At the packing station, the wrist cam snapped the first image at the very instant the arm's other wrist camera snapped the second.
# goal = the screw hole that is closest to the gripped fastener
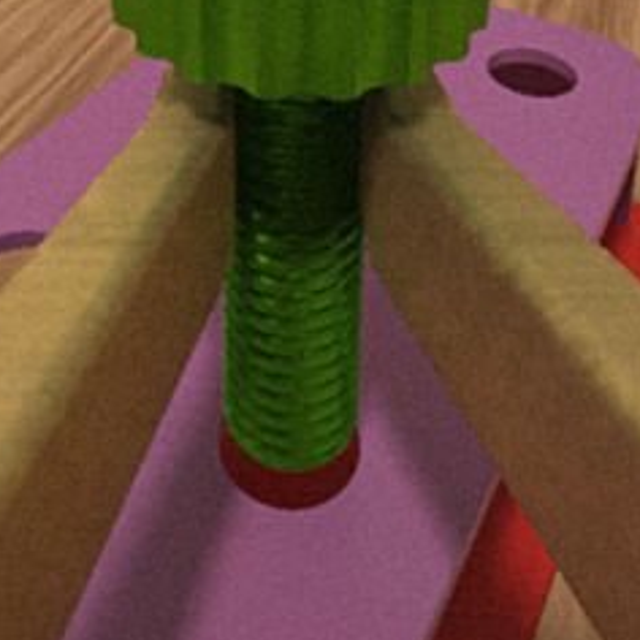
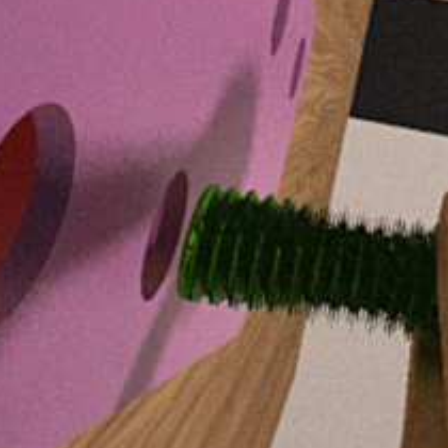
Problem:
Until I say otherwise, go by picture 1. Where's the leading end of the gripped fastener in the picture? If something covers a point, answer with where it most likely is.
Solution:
(290, 411)
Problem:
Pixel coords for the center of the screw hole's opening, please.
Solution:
(289, 438)
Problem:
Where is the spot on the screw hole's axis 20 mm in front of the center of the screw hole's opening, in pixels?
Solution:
(291, 303)
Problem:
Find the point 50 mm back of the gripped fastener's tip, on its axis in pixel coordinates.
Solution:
(296, 38)
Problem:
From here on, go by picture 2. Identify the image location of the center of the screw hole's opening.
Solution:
(166, 234)
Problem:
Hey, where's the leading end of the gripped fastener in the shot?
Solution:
(196, 240)
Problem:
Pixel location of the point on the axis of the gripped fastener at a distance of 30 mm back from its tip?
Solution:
(417, 279)
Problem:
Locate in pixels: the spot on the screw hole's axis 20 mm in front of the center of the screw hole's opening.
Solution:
(314, 261)
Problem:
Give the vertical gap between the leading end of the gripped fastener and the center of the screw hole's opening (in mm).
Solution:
4 mm
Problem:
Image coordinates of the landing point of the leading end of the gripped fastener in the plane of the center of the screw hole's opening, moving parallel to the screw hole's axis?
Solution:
(166, 234)
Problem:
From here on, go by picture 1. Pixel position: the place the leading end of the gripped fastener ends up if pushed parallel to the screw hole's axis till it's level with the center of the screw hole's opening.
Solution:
(290, 438)
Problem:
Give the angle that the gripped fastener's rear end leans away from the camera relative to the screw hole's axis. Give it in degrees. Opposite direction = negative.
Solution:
0
